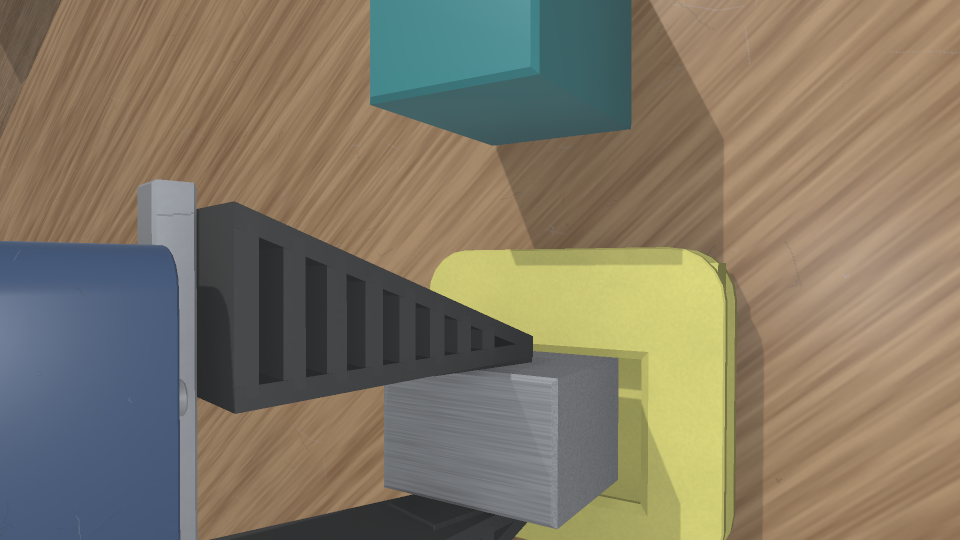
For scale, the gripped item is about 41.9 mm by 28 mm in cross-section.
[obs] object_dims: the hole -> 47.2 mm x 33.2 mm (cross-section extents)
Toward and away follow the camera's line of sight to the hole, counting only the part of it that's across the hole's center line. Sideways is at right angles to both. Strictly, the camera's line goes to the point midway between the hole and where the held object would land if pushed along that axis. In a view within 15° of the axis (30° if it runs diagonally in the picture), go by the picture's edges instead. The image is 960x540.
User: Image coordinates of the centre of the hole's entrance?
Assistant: (545, 420)

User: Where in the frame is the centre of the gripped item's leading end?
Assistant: (538, 407)

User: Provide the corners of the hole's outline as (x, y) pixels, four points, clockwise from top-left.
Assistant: (465, 346), (639, 360), (638, 506), (464, 470)

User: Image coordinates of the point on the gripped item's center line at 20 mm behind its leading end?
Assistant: (496, 424)

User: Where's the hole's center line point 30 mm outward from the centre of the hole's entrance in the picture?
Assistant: (481, 449)

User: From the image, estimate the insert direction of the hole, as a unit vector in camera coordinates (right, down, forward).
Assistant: [0.52, -0.01, 0.85]

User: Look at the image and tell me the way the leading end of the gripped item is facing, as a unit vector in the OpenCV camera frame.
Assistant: [0.53, -0.01, 0.85]

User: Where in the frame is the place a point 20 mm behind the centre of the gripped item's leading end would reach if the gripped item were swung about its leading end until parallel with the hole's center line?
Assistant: (497, 424)

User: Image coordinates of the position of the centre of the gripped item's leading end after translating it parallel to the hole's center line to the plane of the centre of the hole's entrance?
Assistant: (538, 407)

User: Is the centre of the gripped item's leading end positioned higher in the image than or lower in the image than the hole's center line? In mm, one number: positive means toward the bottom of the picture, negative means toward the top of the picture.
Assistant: -3.5

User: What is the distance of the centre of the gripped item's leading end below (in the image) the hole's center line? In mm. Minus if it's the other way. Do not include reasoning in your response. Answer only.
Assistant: -3.5

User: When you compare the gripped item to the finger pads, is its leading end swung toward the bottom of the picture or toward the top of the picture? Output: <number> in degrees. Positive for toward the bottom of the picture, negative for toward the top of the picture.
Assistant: 0.0

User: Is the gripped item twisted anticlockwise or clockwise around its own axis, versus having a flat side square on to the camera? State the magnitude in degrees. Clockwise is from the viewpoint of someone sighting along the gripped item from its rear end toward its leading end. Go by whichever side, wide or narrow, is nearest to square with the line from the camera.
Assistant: clockwise, 25.8 deg

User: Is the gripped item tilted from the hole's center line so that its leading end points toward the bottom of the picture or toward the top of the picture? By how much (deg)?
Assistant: down, 0.3 deg
